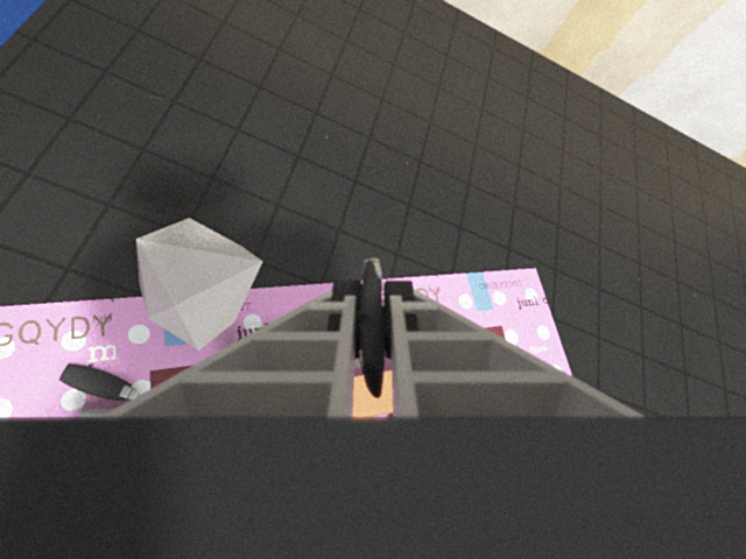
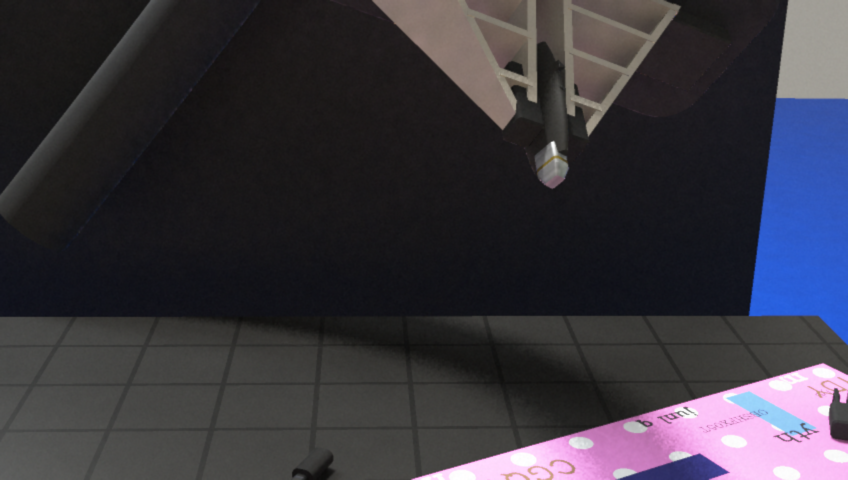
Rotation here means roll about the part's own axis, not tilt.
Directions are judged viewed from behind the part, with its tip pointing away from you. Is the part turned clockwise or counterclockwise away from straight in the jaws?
Counterclockwise

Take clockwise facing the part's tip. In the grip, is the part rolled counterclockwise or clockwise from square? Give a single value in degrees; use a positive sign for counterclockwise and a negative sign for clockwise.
-12

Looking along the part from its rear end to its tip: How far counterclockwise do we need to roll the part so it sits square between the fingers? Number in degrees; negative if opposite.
-12
